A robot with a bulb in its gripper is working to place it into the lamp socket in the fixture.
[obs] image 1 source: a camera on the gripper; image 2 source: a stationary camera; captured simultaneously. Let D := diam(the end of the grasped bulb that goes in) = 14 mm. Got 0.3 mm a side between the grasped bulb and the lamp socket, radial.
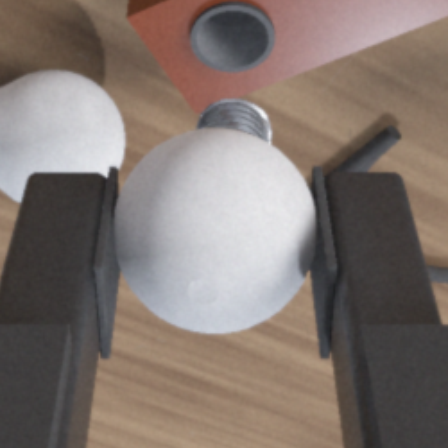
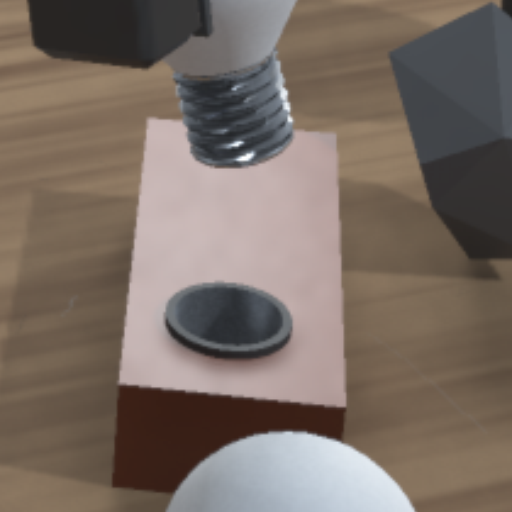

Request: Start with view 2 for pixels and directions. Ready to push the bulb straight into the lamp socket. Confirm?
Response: Not yet. Tilt the bulb's back end 15.5 deg right, pivoting on its leading end. Then slide it straight in.
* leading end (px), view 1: (234, 129)
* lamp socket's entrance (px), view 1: (232, 39)
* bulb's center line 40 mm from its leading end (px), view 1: (209, 259)
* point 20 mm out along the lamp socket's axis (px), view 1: (234, 106)
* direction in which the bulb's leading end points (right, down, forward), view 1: [0.11, -0.49, 0.86]
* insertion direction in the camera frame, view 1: [0.00, -0.69, 0.72]
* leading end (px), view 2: (243, 144)
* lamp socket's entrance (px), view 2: (228, 315)
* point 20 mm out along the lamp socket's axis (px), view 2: (239, 189)
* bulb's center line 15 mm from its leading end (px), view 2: (220, 43)
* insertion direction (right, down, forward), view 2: [0.02, 0.90, 0.44]
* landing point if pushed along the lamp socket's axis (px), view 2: (227, 315)
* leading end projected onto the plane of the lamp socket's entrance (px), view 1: (232, 39)

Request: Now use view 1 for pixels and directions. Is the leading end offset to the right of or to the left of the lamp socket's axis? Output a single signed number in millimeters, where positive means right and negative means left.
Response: 0.0

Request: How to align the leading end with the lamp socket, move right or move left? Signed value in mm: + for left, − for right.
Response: 0.0
